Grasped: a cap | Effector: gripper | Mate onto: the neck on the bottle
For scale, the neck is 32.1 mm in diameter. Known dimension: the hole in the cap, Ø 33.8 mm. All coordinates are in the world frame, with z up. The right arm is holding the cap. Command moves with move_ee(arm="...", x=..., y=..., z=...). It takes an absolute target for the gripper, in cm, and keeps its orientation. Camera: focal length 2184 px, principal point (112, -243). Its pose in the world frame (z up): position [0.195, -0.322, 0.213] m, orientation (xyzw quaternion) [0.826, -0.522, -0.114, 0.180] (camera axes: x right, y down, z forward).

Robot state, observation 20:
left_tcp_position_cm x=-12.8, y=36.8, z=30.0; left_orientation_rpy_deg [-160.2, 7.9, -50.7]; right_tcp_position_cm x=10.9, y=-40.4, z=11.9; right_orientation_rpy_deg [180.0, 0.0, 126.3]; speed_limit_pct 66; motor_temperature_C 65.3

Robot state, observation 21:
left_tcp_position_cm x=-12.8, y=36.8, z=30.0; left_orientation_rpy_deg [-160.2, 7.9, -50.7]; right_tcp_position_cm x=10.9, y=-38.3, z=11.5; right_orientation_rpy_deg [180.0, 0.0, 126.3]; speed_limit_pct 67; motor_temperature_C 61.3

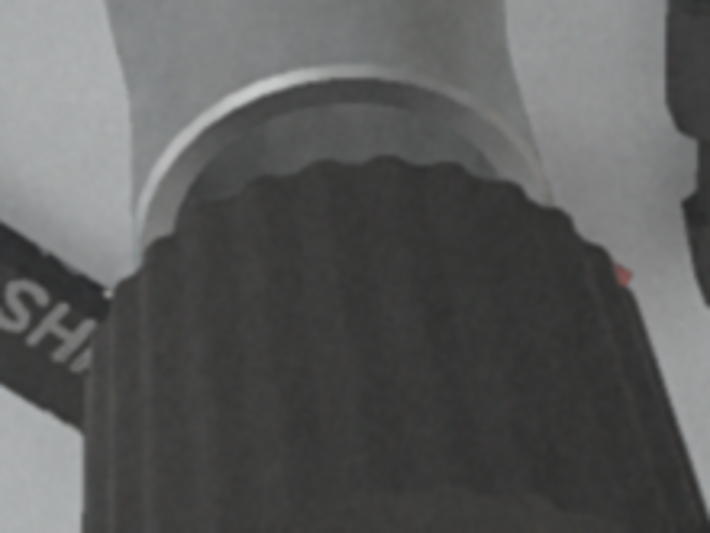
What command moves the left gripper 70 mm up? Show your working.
Now at x=-12.8, y=36.8, z=30.0
Move by x=0.0, y=0.0, z=7.0
x: -12.8 + 0.0 = -12.8
y: 36.8 + 0.0 = 36.8
z: 30.0 + 7.0 = 37.0
Answer: move_ee(arm="left", x=-12.8, y=36.8, z=37.0)

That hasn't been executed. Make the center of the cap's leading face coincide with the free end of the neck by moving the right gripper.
move_ee(arm="right", x=10.9, y=-38.3, z=10.0)

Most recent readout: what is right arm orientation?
[180.0, 0.0, 126.3]
